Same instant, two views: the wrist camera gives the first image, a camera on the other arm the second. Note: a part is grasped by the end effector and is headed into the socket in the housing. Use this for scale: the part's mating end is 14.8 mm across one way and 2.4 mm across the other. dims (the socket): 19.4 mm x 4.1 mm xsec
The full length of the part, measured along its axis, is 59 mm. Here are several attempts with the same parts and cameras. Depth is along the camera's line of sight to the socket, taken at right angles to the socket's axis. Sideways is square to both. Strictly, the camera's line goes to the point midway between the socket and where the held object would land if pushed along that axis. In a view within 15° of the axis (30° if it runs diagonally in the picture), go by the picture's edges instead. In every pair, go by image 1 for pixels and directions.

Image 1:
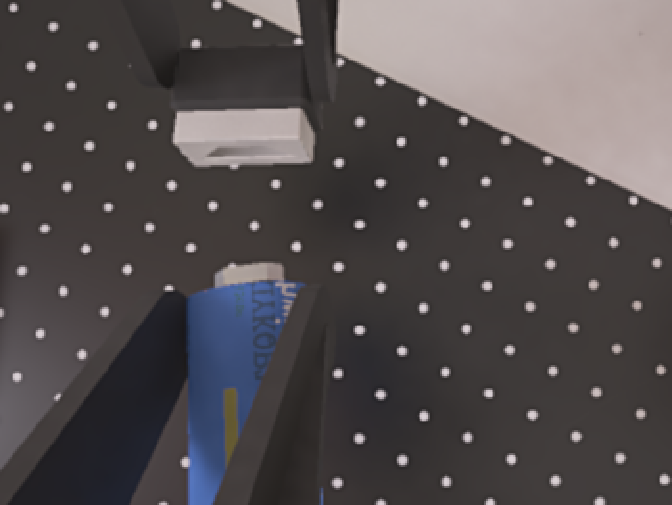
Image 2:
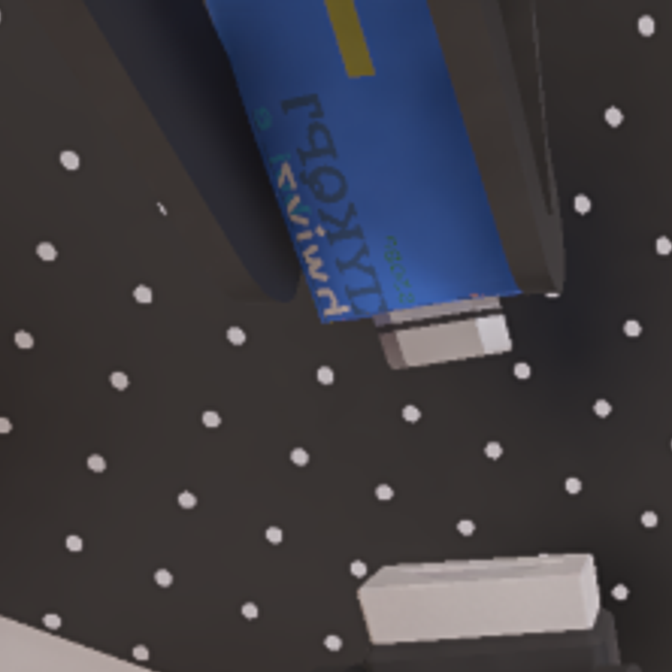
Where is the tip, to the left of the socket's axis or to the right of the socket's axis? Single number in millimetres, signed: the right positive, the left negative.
2.4
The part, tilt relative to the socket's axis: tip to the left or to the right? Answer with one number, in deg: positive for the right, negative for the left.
-6.3
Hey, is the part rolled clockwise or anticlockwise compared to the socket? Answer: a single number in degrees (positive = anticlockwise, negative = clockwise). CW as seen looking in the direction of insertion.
0.0
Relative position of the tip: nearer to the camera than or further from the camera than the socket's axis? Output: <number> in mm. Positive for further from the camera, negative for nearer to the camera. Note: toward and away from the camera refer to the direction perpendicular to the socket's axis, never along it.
5.6
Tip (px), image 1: [246, 267]

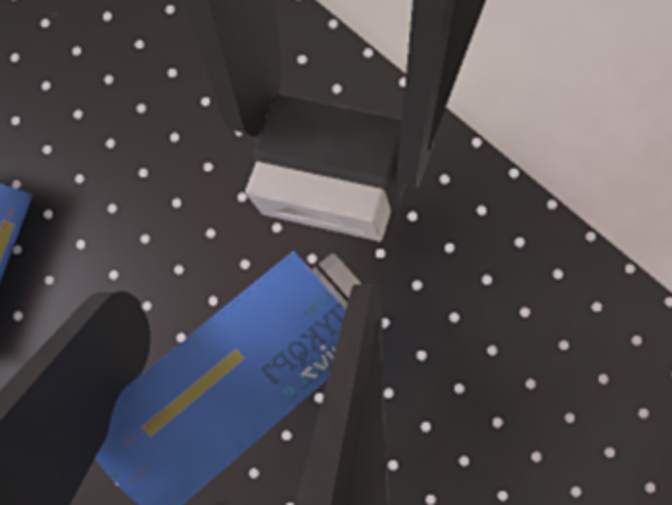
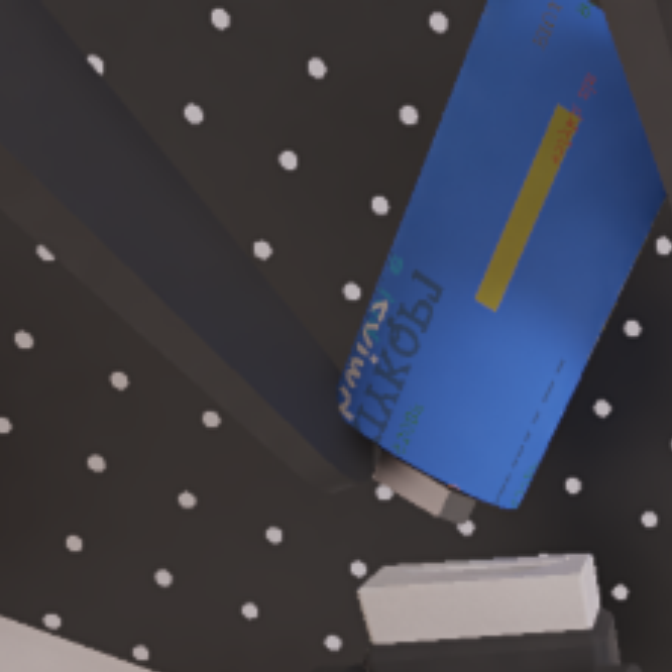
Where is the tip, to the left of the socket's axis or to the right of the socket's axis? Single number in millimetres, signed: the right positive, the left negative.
11.5
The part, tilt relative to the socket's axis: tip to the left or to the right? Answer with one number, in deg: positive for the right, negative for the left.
31.5
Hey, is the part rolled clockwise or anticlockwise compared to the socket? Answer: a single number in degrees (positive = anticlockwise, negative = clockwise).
-11.3
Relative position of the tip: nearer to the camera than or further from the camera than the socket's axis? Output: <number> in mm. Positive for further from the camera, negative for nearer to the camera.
5.1
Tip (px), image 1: [354, 277]

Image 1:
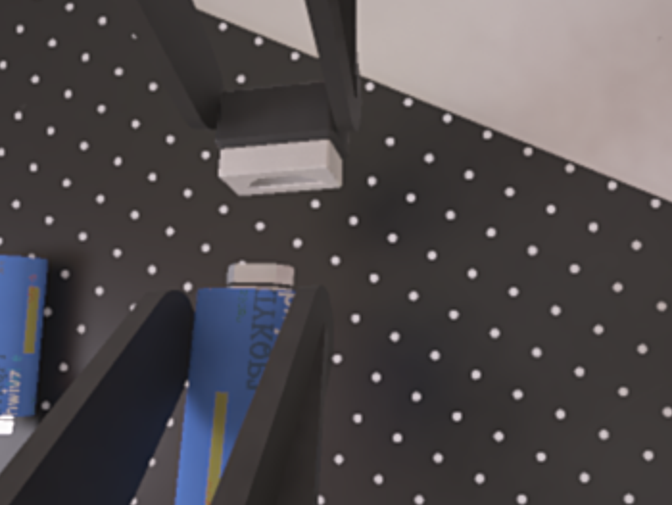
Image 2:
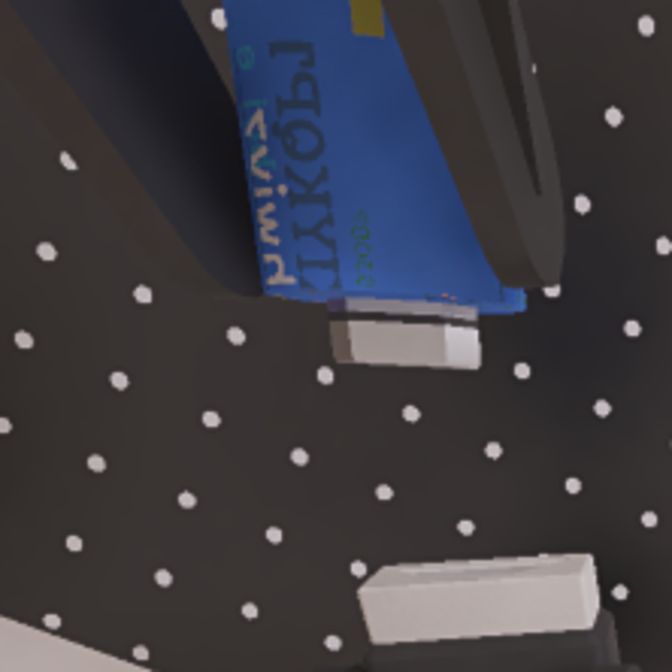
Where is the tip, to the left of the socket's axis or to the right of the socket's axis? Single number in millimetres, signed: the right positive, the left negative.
-3.6
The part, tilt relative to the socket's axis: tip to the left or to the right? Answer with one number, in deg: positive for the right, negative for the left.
0.8
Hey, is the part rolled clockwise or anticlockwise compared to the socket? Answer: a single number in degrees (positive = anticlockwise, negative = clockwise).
-0.3
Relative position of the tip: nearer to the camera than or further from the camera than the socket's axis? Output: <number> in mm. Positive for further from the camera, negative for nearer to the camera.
-8.5
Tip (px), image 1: [258, 265]

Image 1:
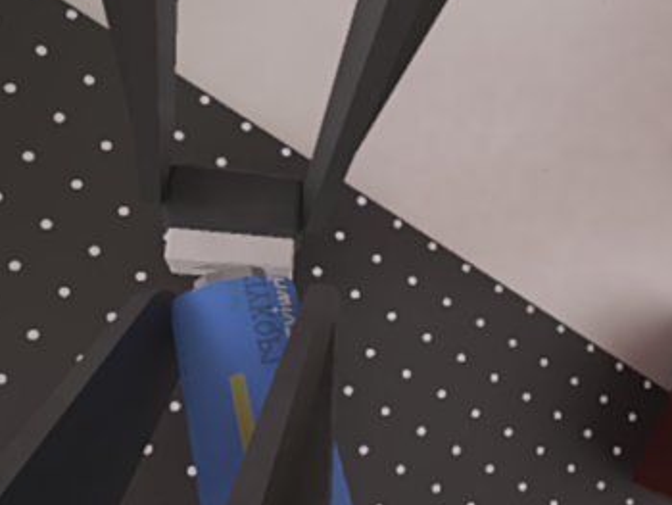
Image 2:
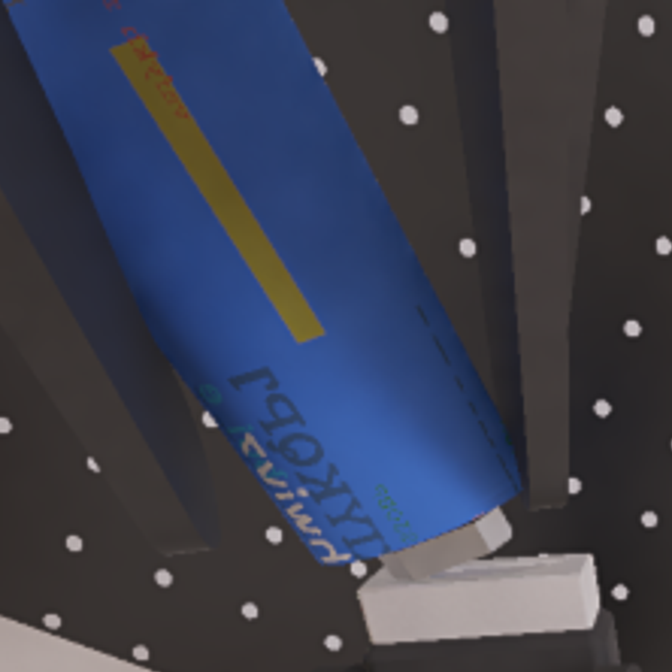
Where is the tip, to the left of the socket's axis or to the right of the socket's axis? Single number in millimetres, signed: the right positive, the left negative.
-0.7
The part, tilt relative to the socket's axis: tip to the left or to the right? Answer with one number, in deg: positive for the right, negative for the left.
-13.6
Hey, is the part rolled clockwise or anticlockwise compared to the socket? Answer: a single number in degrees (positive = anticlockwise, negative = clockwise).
6.2
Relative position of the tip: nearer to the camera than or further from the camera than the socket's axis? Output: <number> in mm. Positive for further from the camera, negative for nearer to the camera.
-9.0
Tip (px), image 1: [228, 271]

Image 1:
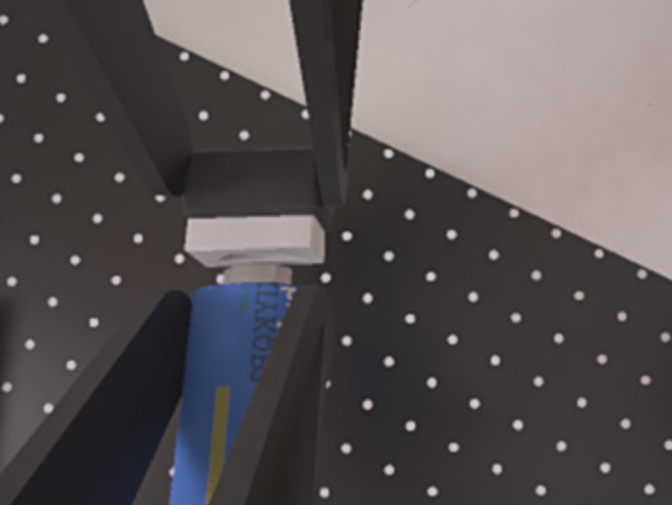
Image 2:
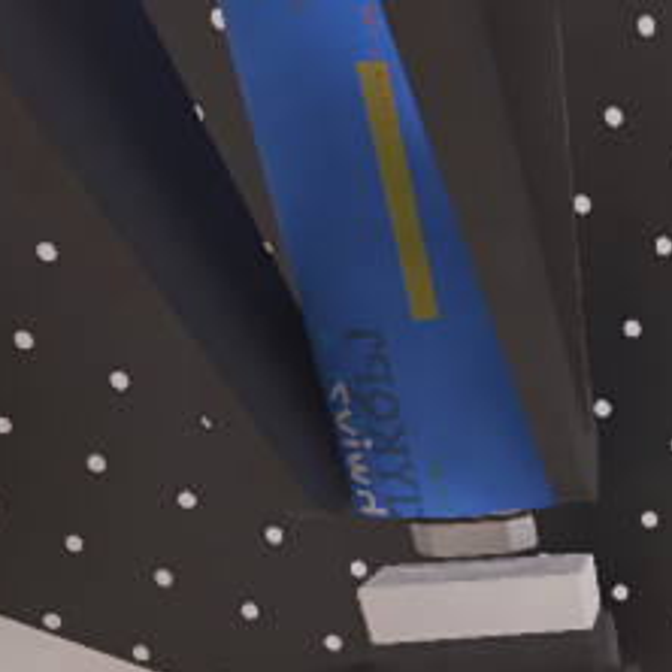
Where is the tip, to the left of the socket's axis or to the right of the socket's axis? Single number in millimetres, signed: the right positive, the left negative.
0.0
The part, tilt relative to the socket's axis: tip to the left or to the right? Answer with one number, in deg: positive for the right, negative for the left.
0.0
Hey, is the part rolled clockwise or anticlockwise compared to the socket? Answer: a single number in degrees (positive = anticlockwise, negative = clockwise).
0.0
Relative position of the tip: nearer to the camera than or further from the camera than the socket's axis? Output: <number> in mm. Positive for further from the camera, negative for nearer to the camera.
0.0
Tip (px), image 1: [255, 266]

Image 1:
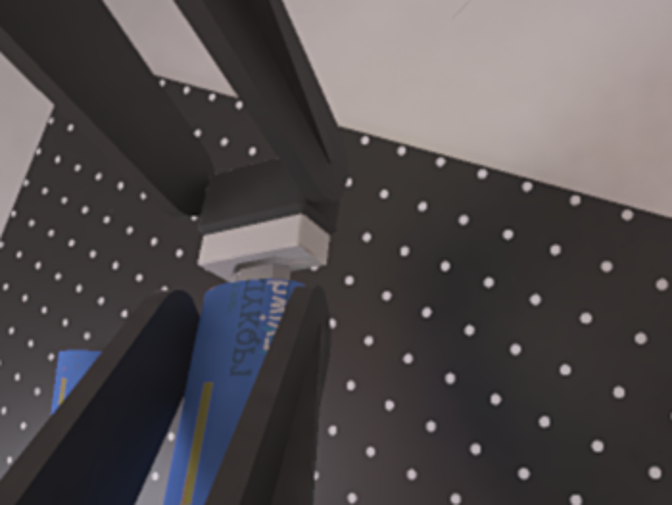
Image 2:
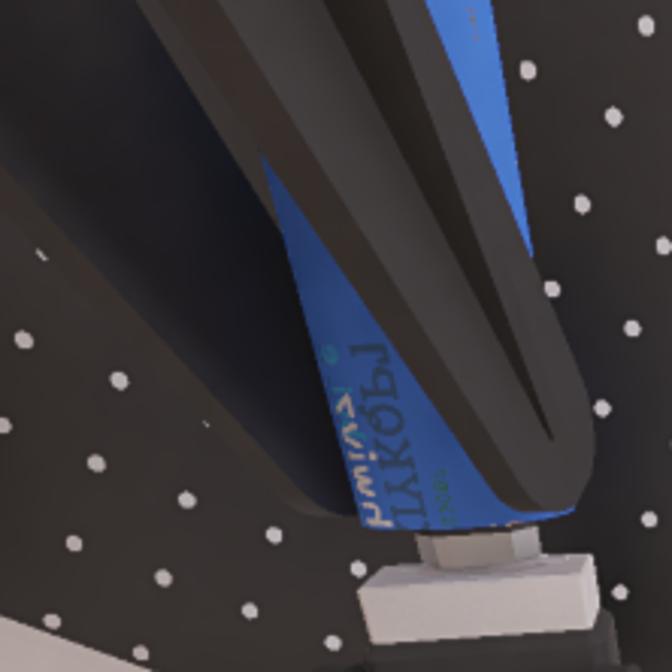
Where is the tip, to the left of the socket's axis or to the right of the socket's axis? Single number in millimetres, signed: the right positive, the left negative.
-0.2
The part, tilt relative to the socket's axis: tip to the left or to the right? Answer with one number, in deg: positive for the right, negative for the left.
-0.2
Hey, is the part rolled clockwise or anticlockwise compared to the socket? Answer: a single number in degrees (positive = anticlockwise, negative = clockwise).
0.0
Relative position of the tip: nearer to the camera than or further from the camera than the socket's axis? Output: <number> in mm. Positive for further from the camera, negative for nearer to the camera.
0.2
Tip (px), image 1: [260, 268]
